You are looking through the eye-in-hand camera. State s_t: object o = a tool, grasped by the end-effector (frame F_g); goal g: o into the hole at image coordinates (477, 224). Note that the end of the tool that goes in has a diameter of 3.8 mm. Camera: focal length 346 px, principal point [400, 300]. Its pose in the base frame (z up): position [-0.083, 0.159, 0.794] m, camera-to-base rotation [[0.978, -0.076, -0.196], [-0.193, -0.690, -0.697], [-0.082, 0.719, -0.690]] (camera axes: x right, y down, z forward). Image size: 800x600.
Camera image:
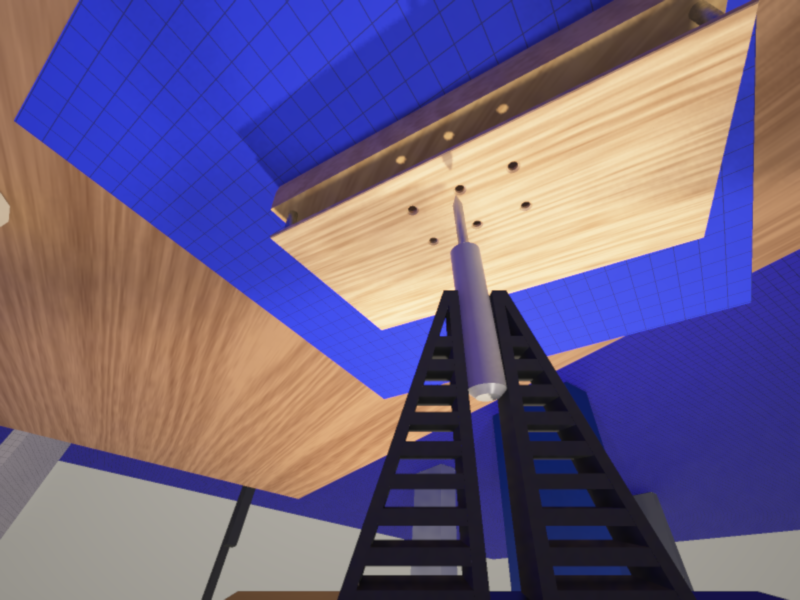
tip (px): [456, 195]
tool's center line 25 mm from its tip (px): [463, 241]
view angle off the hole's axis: 44°
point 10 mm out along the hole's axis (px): [480, 240]
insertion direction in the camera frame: [-0.01, -0.82, 0.57]
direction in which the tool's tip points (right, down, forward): [-0.01, -0.82, 0.57]
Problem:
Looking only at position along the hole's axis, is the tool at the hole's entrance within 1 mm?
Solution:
no
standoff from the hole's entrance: 8.5 mm
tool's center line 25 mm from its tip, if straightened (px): [462, 241]
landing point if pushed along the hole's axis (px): [454, 182]
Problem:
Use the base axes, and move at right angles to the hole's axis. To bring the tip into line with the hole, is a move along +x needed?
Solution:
yes
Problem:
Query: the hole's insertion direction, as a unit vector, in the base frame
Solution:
[-0.05, 0.17, -0.98]
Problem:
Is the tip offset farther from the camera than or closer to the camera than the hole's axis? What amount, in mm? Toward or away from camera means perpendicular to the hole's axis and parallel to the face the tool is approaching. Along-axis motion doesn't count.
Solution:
26.5 mm closer
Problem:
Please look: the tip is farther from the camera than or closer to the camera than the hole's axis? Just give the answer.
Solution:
closer
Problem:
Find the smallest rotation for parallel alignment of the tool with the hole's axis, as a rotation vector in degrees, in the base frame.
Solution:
[0, 0, 0]
